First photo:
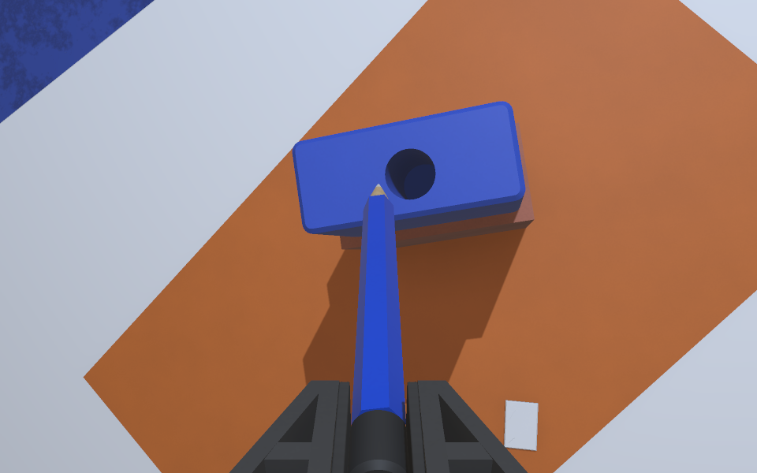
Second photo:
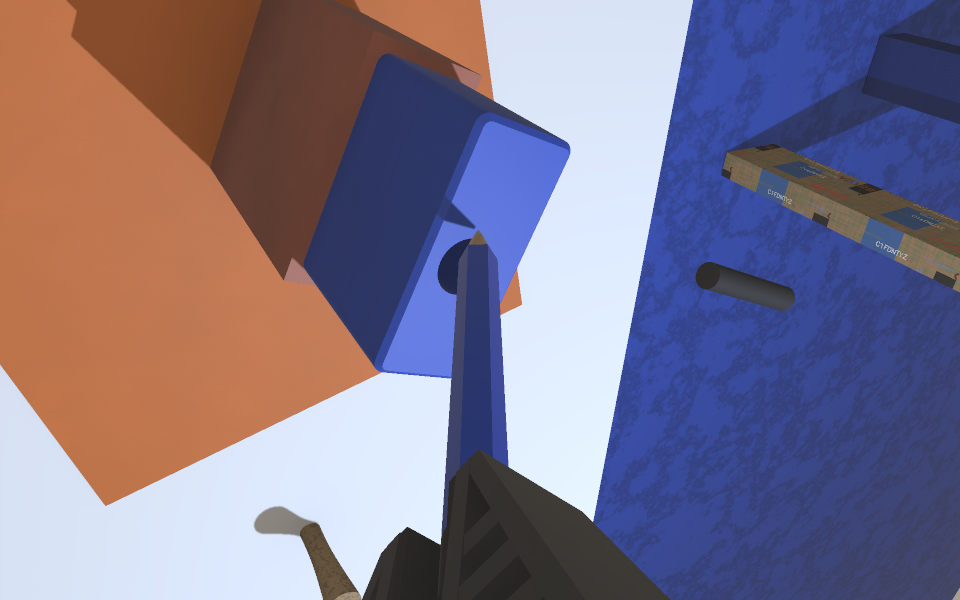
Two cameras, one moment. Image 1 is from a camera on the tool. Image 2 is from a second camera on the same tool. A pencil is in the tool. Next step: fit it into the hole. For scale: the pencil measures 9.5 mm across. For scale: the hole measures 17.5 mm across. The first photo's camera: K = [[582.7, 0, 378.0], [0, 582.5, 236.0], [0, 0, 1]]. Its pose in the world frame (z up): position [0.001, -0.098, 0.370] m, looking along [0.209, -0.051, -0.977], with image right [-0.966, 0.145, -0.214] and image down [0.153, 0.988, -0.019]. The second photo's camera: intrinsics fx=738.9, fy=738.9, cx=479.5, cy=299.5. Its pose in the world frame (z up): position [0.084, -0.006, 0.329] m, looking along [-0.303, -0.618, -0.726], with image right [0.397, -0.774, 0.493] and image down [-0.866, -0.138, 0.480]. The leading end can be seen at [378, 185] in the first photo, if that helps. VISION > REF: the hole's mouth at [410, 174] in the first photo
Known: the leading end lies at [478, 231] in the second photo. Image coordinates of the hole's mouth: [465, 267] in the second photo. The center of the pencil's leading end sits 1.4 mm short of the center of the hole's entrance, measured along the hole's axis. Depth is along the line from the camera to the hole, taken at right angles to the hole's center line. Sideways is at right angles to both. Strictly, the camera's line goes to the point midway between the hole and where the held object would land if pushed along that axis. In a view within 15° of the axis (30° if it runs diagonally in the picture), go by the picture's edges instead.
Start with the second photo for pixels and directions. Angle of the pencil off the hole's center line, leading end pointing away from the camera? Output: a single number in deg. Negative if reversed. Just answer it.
+25
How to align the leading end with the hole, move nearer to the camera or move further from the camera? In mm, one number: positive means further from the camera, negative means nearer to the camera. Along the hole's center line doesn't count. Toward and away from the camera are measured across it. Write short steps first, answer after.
Leading end at [478, 231], hole at [465, 267]
Gap along the axis ≈ 1.4 mm
Pushed straight in, it lands at [475, 229]
Its miss has a component of 17.2 px nearer to the camera
Scale that way ≈ 2.79 px/mm
Offset = 17.2 / 2.79 = 6.2 mm
Answer: +6.2
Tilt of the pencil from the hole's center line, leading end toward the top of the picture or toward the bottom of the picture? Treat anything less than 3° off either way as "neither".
up
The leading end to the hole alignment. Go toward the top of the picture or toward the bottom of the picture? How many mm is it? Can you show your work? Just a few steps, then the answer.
Leading end at [478, 231], hole at [465, 267]
Gap along the axis ≈ 1.4 mm
Pushed straight in, it lands at [475, 229]
Its miss has a component of 34.7 px toward the top of the picture
Scale that way ≈ 3.66 px/mm
Offset = 34.7 / 3.66 = 9.5 mm
Answer: down, 9.5 mm
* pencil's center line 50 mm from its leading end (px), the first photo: [378, 255]
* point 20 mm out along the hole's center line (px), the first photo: [399, 166]
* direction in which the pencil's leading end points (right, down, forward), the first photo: [0.00, -0.45, 0.89]
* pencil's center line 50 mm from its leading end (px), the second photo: [477, 319]
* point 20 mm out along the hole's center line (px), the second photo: [503, 302]
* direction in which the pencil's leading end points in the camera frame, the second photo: [0.00, -0.45, 0.89]
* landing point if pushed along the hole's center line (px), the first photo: [379, 185]
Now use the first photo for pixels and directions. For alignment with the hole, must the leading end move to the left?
no
